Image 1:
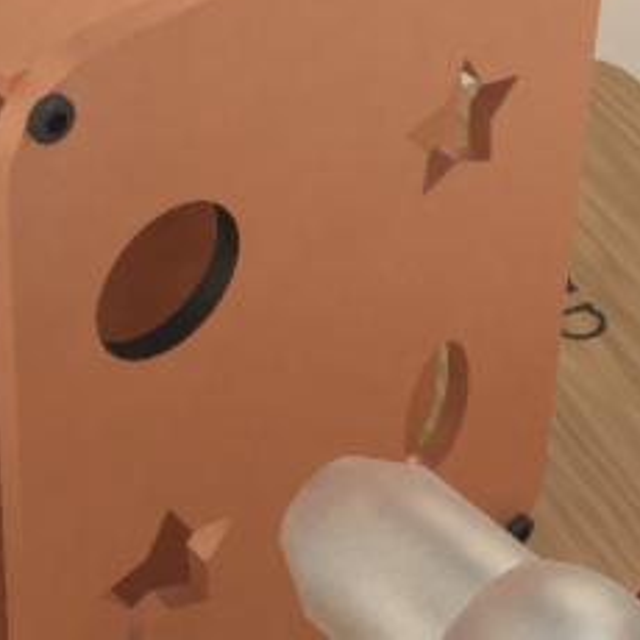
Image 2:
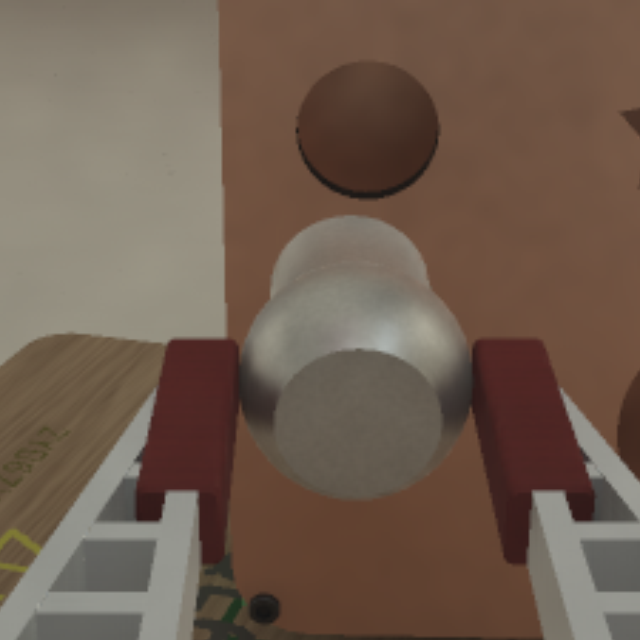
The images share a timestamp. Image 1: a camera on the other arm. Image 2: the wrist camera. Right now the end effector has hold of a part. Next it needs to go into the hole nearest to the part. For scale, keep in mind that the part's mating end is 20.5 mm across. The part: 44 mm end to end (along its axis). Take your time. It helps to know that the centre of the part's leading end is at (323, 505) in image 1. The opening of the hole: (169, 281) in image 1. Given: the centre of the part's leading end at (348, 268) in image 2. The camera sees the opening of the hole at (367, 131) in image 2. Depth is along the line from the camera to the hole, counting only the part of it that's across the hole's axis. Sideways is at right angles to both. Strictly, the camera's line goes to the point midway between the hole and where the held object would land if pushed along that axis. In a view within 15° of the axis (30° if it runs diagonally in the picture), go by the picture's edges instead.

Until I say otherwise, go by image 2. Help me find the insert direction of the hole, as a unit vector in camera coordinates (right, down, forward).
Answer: [0.03, -0.39, 0.92]

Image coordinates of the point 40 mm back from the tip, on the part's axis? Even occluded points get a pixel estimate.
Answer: (356, 406)

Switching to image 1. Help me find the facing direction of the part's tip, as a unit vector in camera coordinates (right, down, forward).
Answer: [-0.66, -0.45, 0.60]

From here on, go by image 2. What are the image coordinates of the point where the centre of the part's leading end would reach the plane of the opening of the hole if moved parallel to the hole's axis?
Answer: (350, 201)

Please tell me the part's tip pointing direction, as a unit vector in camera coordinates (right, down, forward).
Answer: [0.00, -0.42, 0.91]

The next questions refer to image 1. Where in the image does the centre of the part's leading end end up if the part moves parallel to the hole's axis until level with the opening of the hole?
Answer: (153, 361)

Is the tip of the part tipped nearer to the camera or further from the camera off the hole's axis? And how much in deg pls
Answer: nearer, 3°

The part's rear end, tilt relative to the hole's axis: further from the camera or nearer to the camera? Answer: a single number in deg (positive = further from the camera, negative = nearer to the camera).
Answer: 3

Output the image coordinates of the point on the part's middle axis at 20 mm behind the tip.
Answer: (456, 616)

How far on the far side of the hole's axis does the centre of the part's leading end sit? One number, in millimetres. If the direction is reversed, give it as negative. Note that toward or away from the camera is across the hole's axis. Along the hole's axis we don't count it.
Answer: 7.6

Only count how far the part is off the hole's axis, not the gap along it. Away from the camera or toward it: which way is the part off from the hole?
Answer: away

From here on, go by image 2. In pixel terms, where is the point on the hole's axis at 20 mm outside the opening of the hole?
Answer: (367, 168)

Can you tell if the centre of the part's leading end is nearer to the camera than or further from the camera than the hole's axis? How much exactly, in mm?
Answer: further, 11.0 mm

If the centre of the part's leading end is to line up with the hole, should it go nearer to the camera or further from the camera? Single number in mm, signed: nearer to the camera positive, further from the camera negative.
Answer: 11.0
